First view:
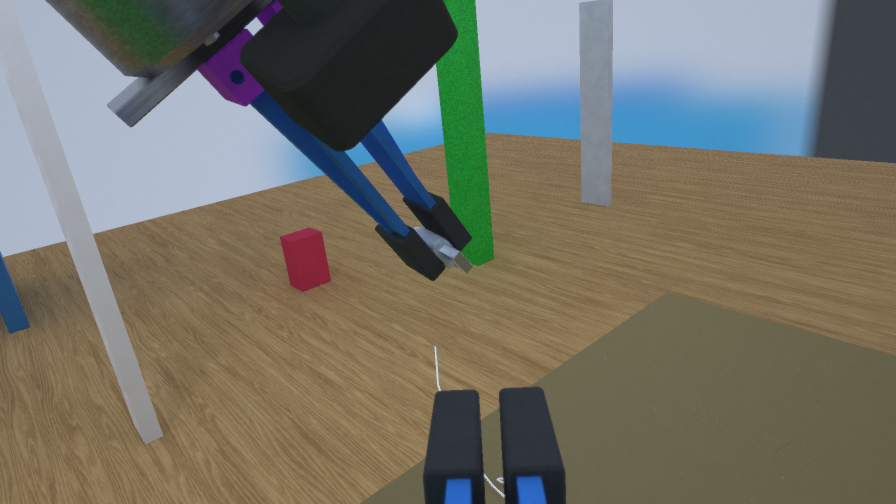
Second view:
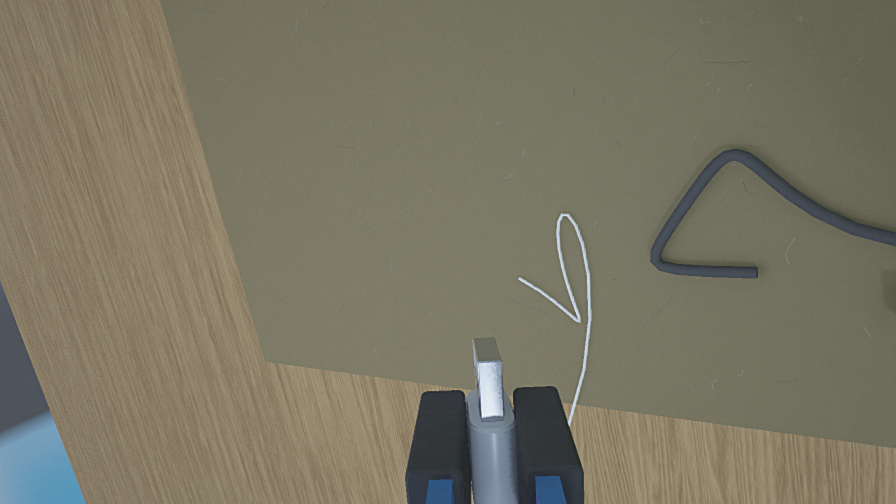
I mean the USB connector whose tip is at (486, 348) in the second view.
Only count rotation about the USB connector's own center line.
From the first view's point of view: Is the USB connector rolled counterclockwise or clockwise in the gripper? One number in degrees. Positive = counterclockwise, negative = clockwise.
4
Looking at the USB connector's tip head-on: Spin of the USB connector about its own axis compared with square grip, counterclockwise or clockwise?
Counterclockwise
